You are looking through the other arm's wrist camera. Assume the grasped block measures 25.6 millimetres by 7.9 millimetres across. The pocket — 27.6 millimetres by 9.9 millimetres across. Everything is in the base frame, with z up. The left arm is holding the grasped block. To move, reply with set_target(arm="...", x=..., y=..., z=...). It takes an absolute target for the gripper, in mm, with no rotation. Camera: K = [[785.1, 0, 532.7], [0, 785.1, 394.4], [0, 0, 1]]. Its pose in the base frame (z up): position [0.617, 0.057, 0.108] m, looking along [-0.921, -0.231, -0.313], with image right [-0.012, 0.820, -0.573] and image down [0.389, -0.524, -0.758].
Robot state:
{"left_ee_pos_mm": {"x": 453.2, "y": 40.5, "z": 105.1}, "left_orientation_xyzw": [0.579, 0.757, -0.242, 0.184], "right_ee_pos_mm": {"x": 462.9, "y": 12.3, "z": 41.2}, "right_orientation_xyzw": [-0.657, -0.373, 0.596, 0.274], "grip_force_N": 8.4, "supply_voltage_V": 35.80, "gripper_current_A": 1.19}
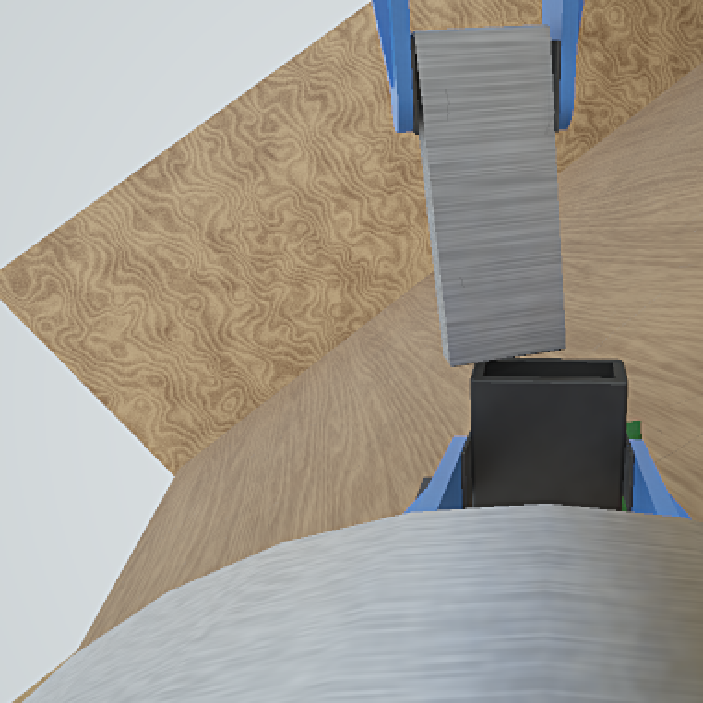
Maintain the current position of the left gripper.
set_target(arm="left", x=453.2, y=40.5, z=105.1)
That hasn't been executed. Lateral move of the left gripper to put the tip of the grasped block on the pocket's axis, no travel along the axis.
set_target(arm="left", x=457.0, y=48.5, z=99.6)
